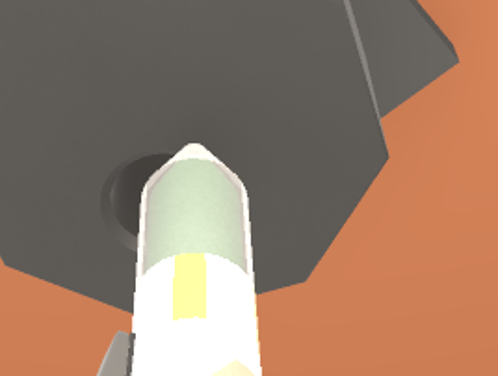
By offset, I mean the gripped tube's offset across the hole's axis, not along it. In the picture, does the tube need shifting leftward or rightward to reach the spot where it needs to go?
It needs shifting leftward.
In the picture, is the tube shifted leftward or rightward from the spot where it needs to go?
It's shifted rightward.
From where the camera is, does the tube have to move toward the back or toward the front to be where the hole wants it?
back
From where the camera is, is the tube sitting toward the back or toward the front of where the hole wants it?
front
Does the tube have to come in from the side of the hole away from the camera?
No
